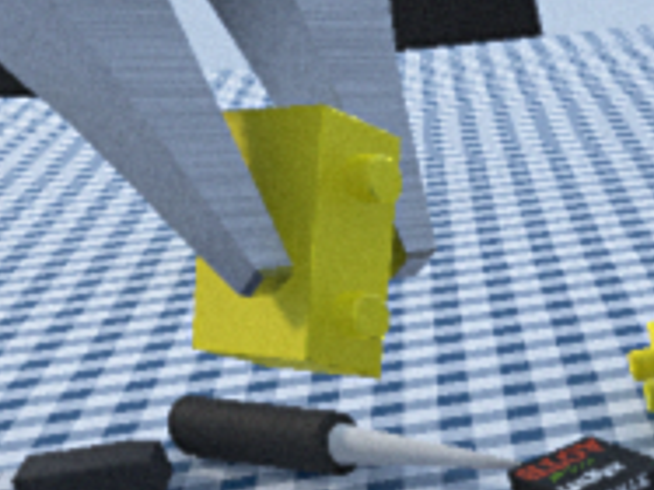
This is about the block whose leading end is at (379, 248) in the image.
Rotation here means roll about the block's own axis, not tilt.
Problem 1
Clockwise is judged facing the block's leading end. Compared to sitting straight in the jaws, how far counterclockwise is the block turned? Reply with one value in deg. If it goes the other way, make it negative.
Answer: -21
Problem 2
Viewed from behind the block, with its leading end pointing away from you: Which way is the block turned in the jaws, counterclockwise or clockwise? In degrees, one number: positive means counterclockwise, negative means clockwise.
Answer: +21
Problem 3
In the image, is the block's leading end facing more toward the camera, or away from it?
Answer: toward
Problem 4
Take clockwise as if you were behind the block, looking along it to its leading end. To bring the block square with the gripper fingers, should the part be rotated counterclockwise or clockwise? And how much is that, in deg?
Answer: 21 deg clockwise
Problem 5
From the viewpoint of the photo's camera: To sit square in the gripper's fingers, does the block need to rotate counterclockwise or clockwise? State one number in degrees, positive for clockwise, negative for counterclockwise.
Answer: -21
